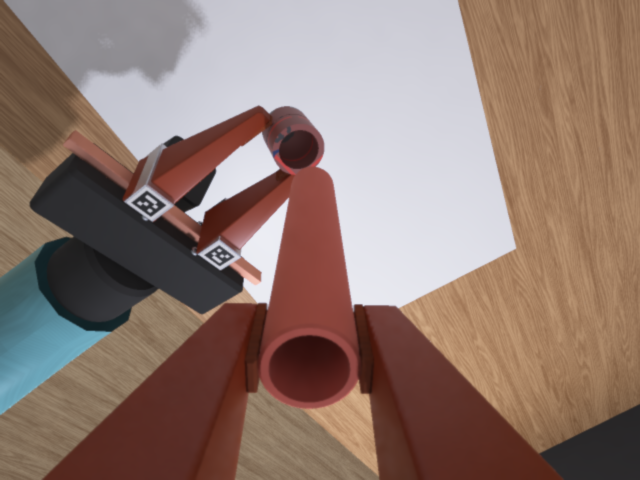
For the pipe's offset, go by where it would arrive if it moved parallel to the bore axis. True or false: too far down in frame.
True
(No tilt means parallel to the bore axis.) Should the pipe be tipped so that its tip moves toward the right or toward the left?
Its tip should move toward the left.
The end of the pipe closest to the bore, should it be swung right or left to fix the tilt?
It should be swung left.
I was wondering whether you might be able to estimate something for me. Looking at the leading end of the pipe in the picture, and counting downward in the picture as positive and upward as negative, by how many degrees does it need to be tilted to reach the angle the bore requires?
-11°
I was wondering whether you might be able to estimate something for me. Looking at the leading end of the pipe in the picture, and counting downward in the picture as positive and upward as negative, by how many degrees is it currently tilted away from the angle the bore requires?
+11°
